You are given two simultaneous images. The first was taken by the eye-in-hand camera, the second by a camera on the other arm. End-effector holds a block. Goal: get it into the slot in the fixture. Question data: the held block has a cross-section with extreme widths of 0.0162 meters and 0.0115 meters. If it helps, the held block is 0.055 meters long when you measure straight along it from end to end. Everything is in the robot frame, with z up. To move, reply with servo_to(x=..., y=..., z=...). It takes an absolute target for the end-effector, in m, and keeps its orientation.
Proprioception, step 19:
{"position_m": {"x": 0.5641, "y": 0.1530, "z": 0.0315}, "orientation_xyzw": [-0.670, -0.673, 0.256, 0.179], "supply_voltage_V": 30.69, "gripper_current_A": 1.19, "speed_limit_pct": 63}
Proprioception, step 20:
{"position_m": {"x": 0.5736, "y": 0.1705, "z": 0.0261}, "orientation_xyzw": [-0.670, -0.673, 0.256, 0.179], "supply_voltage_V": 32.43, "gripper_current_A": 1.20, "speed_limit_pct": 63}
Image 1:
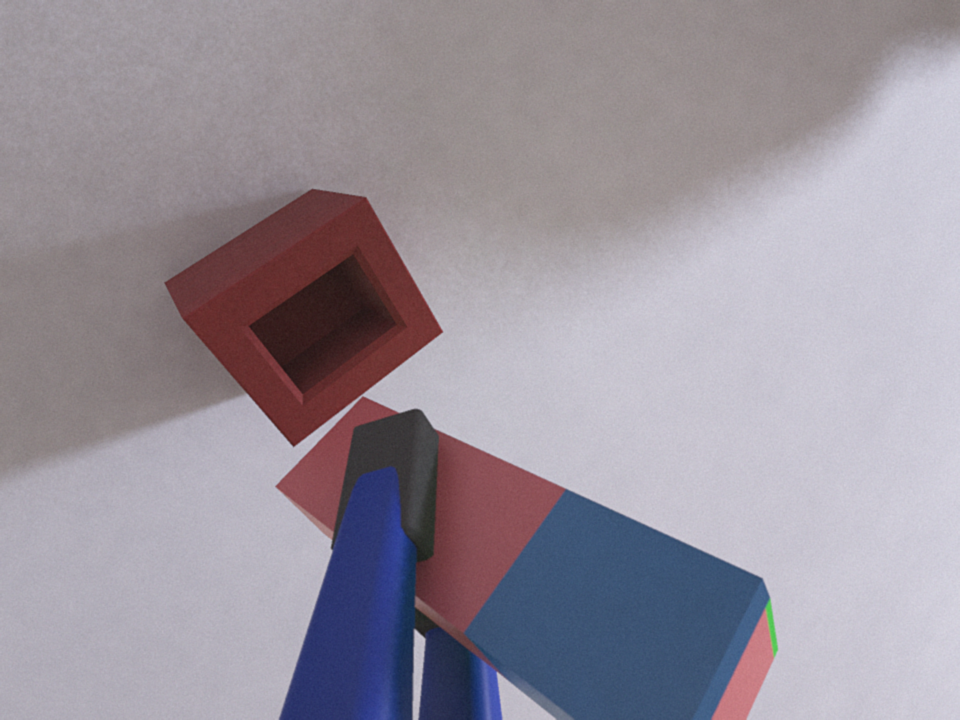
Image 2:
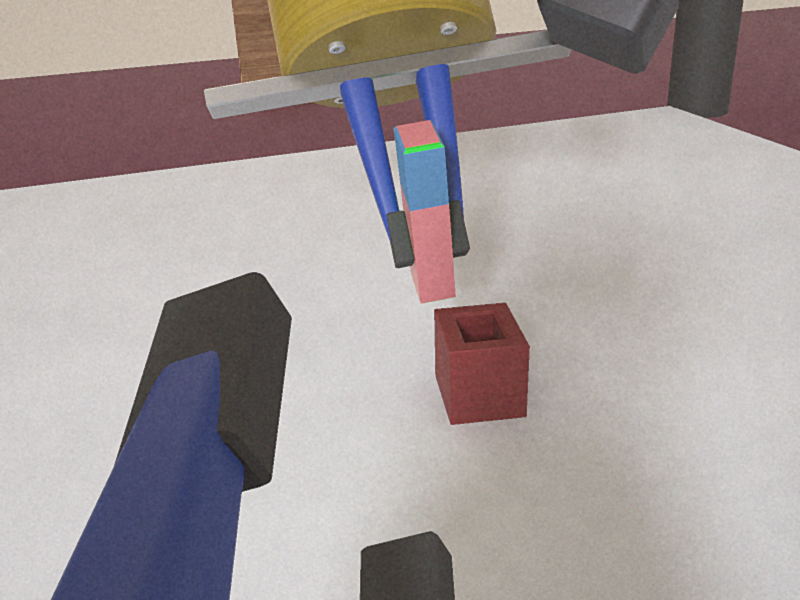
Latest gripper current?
1.20 A
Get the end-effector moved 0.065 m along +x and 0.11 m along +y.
servo_to(x=0.6386, y=0.2805, z=0.0261)
